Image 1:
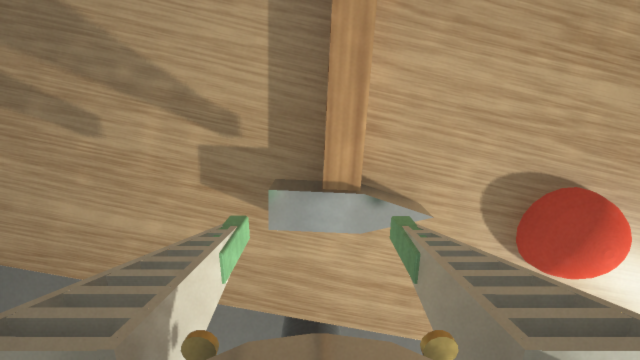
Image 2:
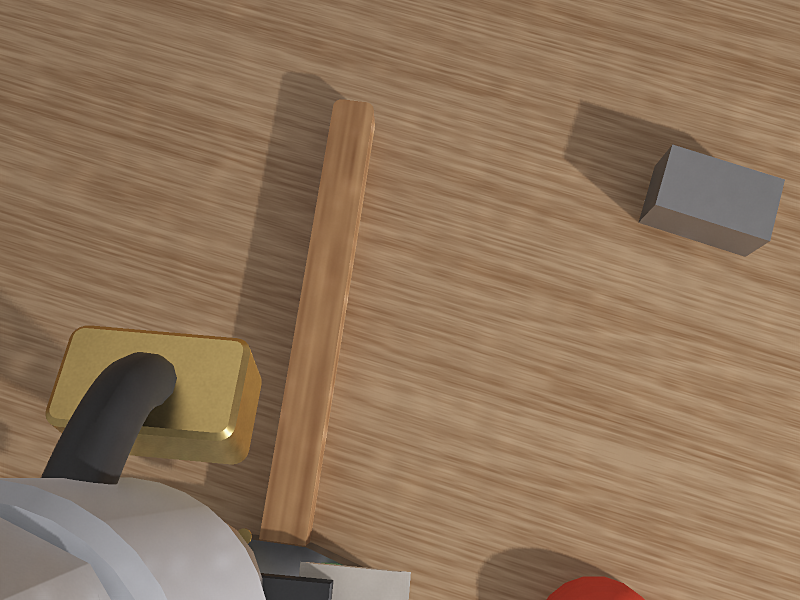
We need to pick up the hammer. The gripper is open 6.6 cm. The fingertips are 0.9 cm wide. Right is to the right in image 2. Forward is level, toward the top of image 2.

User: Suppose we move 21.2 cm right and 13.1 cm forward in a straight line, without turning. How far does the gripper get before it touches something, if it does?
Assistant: All the way
